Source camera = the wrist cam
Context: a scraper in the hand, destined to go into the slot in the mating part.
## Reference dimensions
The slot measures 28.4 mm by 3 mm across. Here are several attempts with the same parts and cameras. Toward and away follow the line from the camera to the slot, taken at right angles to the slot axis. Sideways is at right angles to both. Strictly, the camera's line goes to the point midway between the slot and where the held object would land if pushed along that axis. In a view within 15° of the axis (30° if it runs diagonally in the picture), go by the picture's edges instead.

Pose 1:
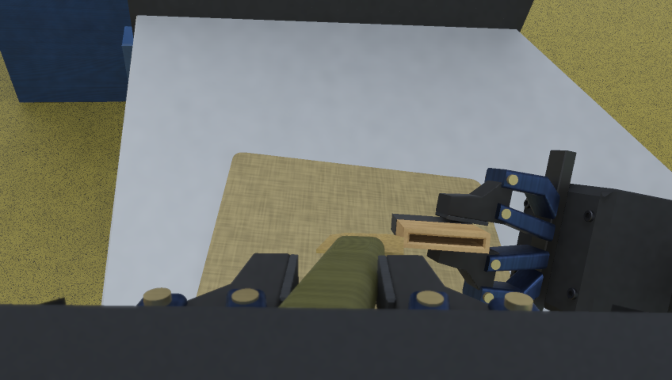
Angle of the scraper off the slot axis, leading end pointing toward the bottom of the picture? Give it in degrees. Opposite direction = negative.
1
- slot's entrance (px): [446, 240]
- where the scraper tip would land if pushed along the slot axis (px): [368, 233]
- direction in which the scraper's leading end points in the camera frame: [0.15, -0.07, 0.99]

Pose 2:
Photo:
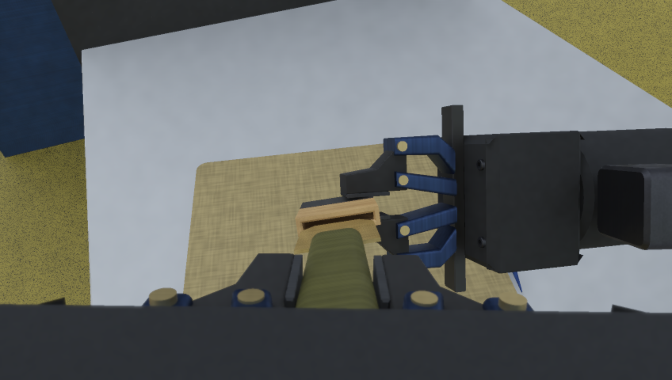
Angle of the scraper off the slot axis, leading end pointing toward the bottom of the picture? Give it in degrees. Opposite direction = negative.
0
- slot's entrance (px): [338, 221]
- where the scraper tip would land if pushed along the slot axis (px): [337, 219]
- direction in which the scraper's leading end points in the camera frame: [0.00, -0.12, 0.99]

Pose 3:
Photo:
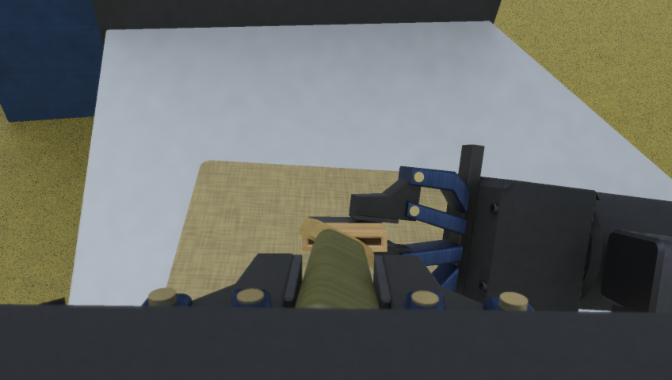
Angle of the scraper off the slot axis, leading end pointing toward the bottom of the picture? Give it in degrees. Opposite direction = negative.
0
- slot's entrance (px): [344, 241]
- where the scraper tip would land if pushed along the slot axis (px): [338, 229]
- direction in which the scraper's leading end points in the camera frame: [0.01, -0.08, 1.00]

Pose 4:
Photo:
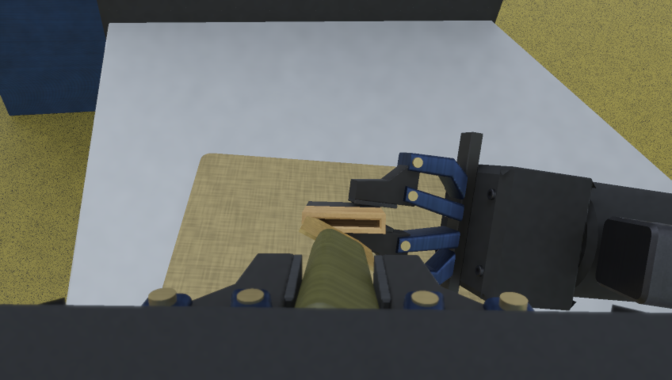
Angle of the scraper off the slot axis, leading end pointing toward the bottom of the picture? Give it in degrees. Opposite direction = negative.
0
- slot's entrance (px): [343, 223]
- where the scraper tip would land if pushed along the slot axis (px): [338, 227]
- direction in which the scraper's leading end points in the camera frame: [0.01, -0.08, 1.00]

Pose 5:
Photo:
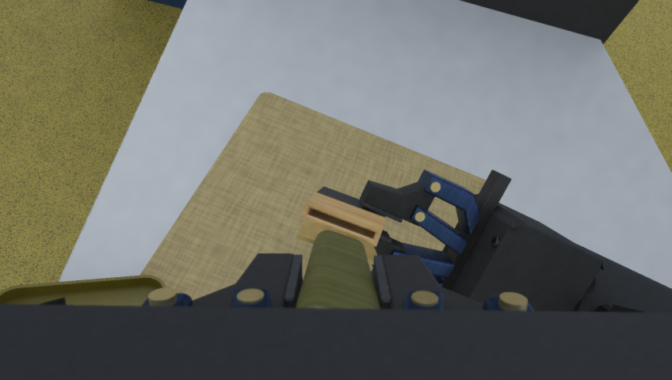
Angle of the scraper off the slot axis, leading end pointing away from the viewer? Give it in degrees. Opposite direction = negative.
8
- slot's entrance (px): [341, 223]
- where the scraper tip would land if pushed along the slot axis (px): [342, 223]
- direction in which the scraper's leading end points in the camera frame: [0.01, -0.08, 1.00]

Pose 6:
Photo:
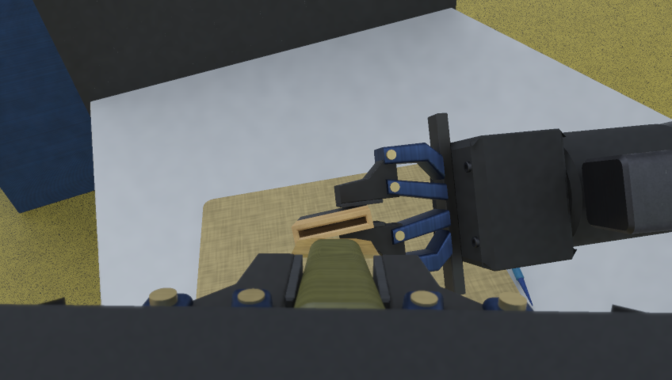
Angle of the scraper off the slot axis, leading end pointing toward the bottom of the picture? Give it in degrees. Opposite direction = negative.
0
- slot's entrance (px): [332, 227]
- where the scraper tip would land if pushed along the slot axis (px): [334, 234]
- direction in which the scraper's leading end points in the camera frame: [-0.01, -0.04, 1.00]

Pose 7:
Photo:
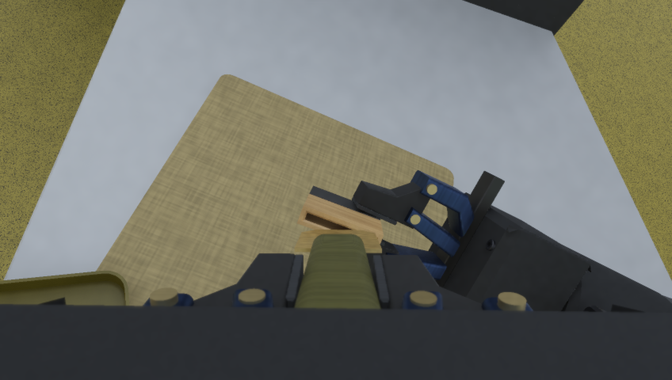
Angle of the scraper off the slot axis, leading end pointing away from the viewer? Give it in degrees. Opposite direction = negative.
7
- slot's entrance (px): [340, 229]
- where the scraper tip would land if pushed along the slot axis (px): [338, 228]
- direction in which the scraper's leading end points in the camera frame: [0.01, -0.08, 1.00]

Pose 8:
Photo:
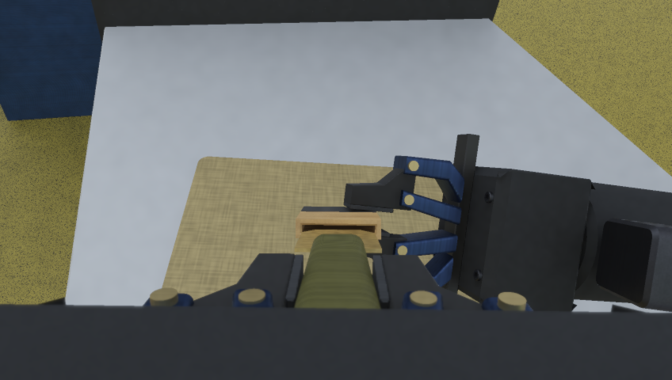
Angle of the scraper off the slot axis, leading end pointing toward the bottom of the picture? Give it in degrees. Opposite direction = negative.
0
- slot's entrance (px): [338, 229]
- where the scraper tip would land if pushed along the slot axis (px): [338, 229]
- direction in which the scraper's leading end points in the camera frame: [0.01, -0.08, 1.00]
